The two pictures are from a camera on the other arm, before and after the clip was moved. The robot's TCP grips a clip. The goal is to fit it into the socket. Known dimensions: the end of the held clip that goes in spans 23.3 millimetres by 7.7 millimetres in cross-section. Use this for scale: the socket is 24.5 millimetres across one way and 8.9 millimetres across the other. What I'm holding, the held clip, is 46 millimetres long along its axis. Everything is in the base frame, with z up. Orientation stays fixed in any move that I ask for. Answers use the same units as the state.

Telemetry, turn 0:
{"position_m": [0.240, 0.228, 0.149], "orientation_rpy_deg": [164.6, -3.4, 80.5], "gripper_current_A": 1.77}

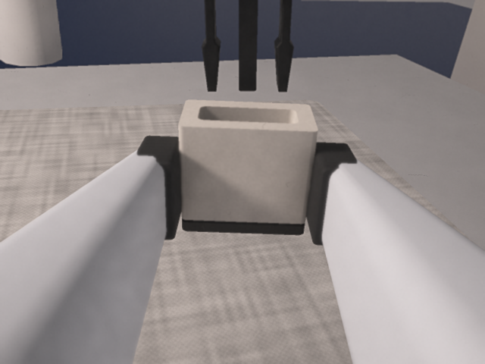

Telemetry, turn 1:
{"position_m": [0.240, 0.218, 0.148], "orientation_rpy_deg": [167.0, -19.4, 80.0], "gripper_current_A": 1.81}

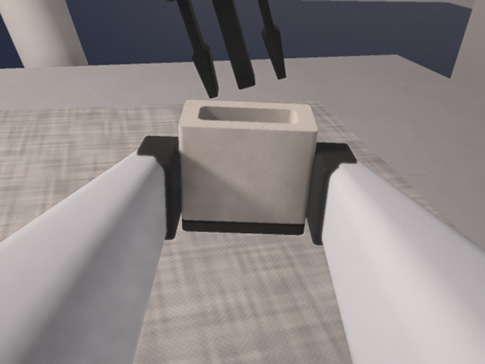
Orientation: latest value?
[167.0, -19.4, 80.0]
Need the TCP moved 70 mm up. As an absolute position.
[0.240, 0.218, 0.218]
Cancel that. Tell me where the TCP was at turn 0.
[0.240, 0.228, 0.149]
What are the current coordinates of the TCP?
[0.240, 0.218, 0.148]
